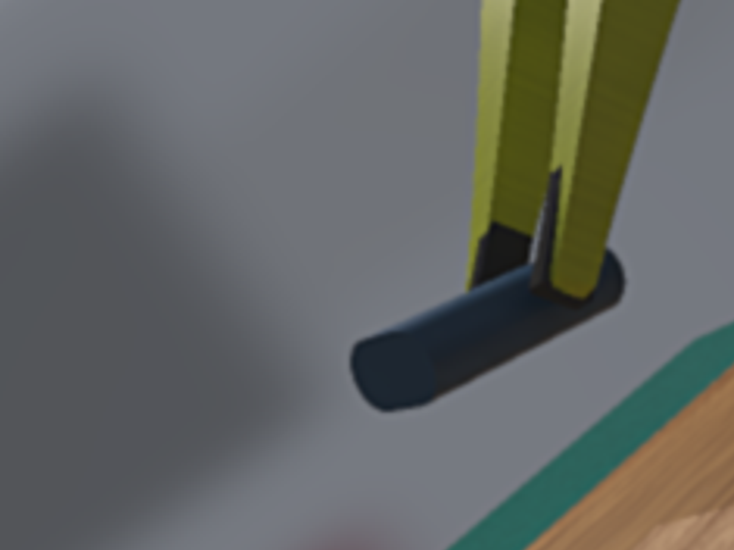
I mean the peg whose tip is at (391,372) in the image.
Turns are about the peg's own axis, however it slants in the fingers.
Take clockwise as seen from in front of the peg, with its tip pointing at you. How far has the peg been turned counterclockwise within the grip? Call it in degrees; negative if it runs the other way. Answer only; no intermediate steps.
-14

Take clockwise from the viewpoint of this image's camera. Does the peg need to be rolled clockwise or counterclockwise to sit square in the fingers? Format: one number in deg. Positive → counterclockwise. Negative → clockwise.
14

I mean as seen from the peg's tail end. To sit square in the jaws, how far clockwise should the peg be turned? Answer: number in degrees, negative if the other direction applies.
14

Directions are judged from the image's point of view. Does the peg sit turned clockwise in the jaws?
yes

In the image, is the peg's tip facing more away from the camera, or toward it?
toward
